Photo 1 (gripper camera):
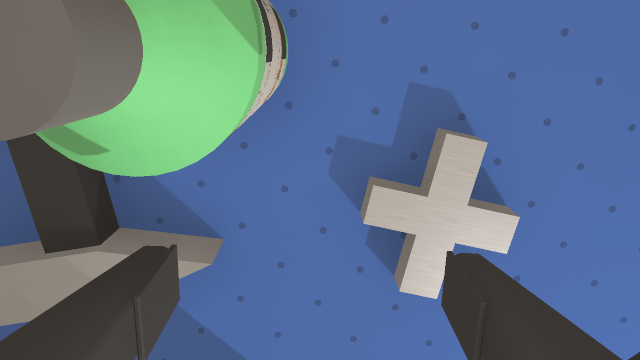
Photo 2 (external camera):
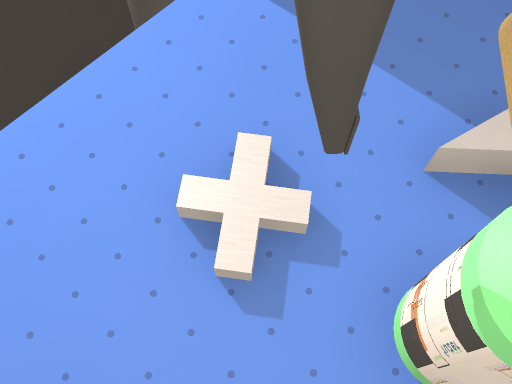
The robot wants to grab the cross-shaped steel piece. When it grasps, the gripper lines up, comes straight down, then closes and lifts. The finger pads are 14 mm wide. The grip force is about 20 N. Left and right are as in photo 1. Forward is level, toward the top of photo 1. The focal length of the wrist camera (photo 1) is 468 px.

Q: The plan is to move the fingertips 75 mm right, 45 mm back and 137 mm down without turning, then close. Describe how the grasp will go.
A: A finger hits the cross-shaped steel piece on the way in.
